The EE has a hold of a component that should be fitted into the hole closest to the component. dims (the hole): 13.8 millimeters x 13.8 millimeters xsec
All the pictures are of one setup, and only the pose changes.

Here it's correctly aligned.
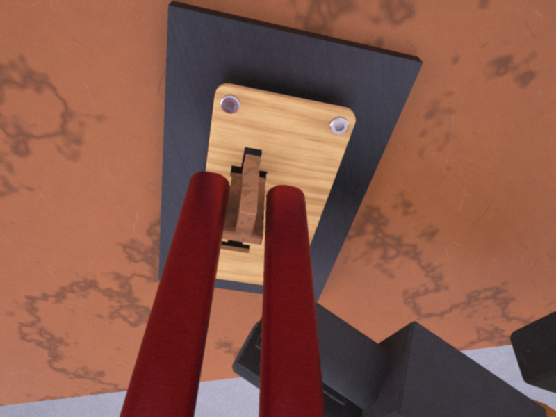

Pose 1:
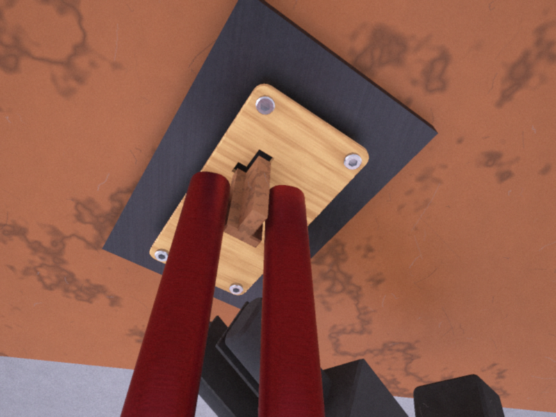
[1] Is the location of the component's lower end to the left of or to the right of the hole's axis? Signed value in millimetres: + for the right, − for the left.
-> -0.1

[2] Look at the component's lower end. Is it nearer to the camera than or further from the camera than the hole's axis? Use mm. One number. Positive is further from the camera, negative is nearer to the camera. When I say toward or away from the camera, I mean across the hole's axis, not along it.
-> 0.2

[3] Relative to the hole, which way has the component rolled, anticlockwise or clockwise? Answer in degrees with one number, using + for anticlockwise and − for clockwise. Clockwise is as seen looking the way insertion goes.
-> 0

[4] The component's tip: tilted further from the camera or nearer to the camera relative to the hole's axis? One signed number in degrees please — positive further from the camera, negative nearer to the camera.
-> 0
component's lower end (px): [256, 170]
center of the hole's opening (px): [256, 167]

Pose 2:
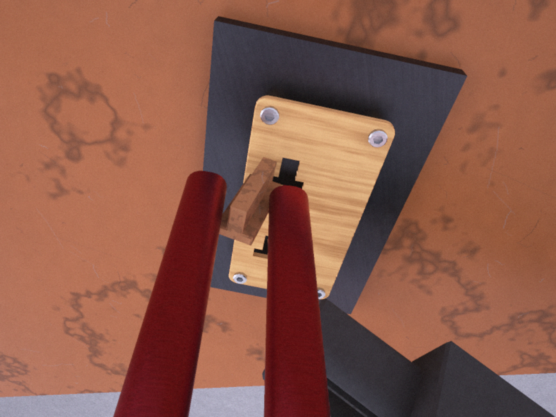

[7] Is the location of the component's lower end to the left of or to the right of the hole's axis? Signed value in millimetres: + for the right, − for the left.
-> -7.6

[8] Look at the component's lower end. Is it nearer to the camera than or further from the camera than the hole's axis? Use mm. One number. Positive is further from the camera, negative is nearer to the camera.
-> -1.7

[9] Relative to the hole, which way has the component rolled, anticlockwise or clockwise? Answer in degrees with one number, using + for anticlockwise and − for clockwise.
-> -2

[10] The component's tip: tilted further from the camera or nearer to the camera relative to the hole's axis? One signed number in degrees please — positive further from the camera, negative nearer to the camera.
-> 1
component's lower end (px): [267, 172]
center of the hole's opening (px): [287, 174]

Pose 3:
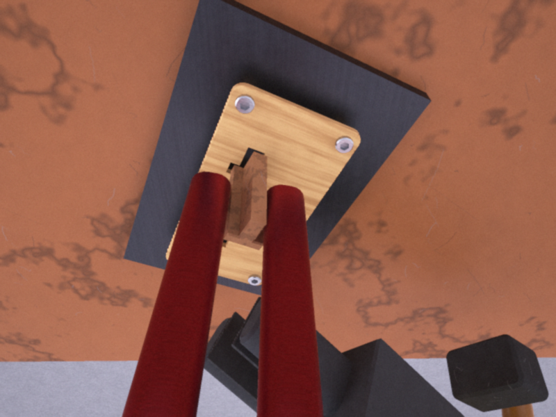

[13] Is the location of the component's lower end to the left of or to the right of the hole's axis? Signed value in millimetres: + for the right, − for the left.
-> 1.3

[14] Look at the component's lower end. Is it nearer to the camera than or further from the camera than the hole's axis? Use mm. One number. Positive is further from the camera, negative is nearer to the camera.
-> -1.9

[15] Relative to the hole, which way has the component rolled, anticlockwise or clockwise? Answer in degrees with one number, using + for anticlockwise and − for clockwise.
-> -3

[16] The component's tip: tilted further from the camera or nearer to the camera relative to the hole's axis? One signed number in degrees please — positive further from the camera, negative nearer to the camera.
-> -5
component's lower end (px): [253, 165]
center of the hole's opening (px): [249, 164]
